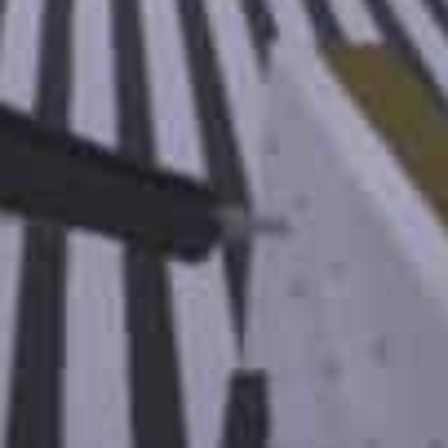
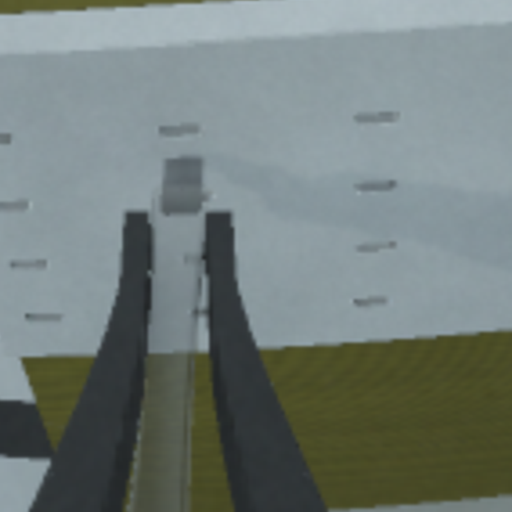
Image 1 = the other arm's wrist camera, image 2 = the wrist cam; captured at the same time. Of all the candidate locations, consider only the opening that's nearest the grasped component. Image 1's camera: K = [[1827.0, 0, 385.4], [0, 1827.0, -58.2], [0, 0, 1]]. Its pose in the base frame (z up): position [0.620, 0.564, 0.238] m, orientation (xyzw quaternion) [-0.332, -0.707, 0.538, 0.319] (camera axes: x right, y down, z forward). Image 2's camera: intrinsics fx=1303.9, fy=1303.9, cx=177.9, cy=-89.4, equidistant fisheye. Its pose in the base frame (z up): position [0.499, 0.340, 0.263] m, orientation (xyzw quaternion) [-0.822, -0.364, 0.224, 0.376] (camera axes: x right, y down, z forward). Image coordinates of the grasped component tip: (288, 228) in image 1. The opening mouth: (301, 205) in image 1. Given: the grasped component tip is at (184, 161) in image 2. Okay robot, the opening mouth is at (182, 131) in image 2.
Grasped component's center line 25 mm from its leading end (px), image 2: (174, 310)
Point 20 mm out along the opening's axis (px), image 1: (175, 206)

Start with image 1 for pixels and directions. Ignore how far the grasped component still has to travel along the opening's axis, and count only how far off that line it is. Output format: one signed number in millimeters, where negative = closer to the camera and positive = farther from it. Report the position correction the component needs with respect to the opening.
-1.4

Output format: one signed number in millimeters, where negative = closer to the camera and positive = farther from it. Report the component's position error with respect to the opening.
1.4

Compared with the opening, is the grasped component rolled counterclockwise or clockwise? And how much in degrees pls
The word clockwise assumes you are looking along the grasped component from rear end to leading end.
Can't tell exactly from this view: somewhere between 24° clockwise and 5° counterclockwise. A closer look or another angle would help.
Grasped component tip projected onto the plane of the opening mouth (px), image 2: (185, 150)
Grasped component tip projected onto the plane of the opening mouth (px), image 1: (300, 228)

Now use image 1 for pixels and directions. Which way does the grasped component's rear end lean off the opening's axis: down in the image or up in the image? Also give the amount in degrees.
4° up

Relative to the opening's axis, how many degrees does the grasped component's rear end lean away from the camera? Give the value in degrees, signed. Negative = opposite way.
1
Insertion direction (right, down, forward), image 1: [0.96, 0.03, 0.26]
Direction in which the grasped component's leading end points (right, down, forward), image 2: [0.06, -0.58, 0.81]
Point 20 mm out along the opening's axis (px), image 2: (180, 252)

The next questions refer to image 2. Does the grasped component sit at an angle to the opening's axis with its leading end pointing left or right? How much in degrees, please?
3° right

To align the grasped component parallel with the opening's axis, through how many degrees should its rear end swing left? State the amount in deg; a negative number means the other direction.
-3
